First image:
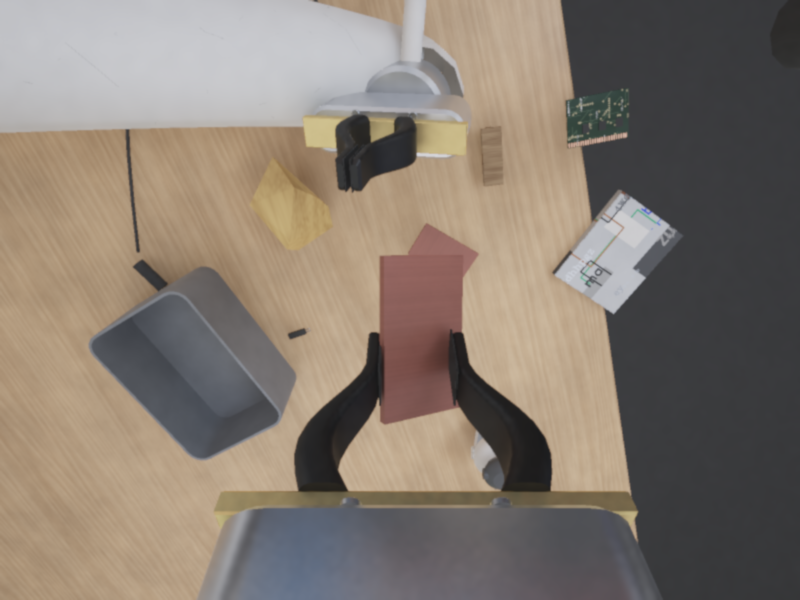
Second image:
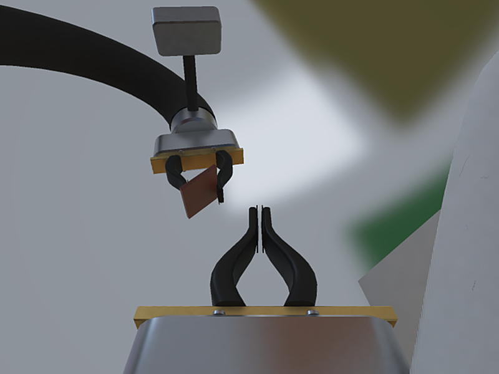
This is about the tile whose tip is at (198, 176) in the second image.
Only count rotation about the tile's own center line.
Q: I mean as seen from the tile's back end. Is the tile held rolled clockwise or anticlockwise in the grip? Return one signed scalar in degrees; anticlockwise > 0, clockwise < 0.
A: -31.5
